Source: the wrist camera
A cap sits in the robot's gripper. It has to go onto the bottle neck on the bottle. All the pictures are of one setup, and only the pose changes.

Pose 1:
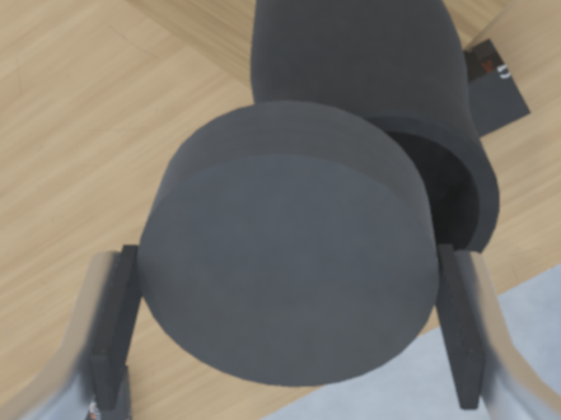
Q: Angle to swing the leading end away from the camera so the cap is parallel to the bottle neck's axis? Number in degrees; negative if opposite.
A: +1
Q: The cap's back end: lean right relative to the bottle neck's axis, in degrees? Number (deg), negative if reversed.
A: -4
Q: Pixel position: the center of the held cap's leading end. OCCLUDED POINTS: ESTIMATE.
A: (292, 217)

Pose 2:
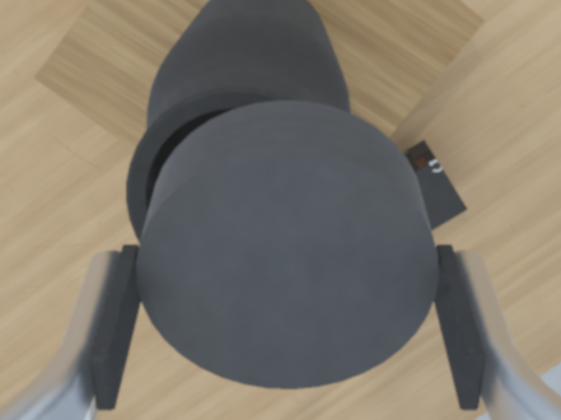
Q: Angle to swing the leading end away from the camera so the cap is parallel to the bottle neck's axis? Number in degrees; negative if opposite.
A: +14
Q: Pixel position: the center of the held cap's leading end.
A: (287, 218)

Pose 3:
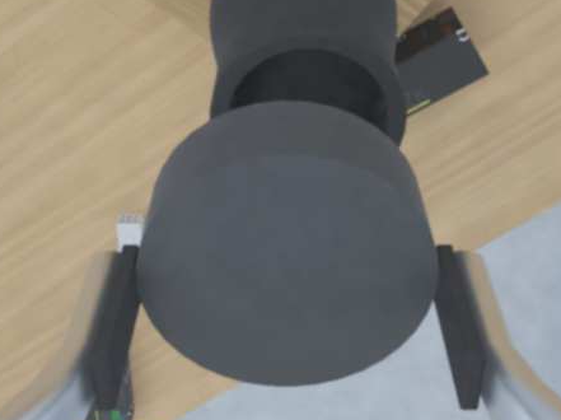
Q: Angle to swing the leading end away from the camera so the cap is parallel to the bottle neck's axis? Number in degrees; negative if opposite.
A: +2
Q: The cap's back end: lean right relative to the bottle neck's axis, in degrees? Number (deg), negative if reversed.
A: +1
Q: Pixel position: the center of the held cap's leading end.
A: (286, 217)

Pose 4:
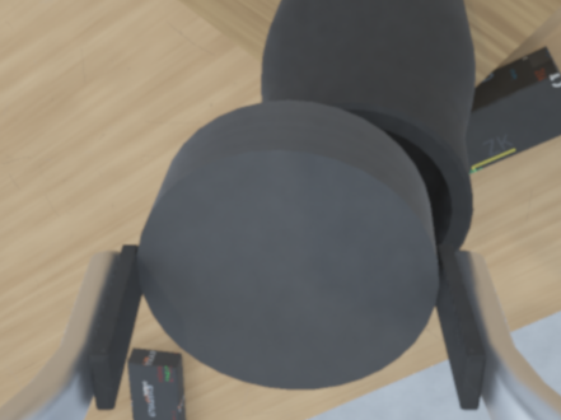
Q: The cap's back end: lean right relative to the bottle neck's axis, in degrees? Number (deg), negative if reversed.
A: +3
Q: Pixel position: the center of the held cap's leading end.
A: (293, 218)

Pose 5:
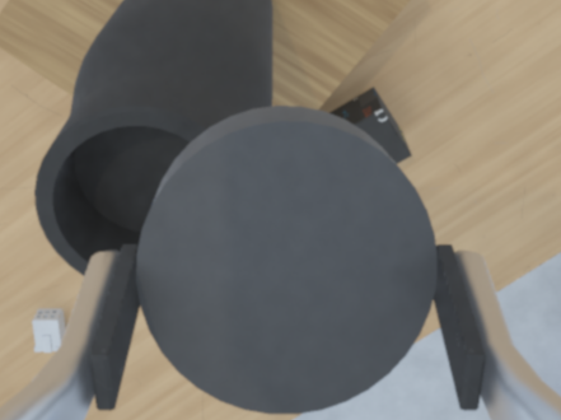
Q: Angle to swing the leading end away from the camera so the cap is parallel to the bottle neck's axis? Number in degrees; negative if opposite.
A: -13
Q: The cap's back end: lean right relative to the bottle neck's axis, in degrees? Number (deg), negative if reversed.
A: 0
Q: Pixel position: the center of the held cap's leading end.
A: (283, 237)

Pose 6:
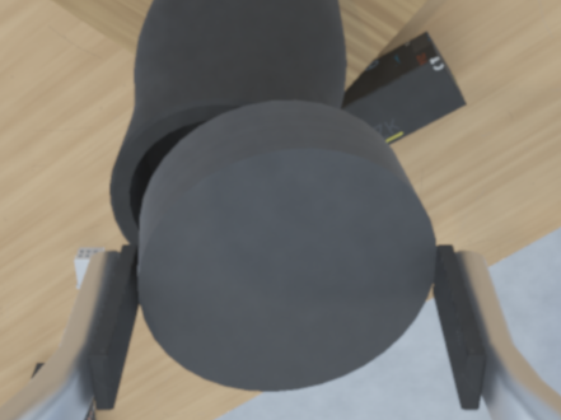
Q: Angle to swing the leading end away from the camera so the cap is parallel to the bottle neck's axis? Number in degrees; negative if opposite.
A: -2
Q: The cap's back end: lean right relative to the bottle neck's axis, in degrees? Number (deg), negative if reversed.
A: +9
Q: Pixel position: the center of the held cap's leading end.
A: (277, 219)

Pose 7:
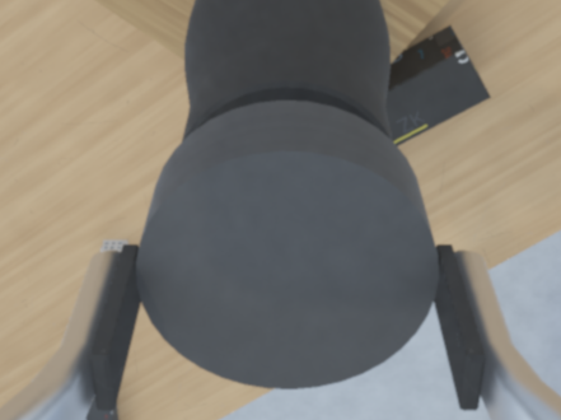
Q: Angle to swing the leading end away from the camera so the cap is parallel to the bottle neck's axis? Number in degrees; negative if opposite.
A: 0
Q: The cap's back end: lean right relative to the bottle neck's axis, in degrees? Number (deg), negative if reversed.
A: 0
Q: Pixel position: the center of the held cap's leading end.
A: (287, 218)

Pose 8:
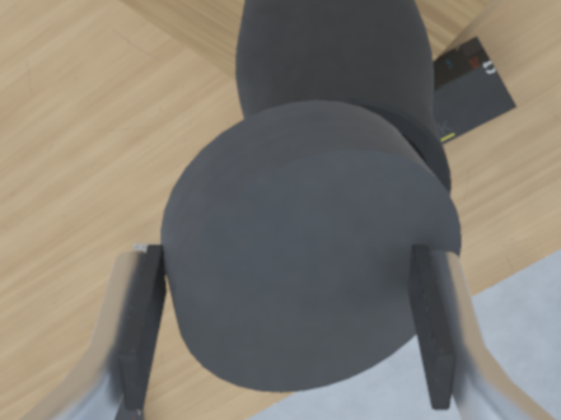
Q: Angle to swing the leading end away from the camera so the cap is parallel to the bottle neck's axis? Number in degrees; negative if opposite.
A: +2
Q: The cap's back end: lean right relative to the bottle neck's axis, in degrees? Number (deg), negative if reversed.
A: +17
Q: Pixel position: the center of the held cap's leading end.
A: (295, 219)
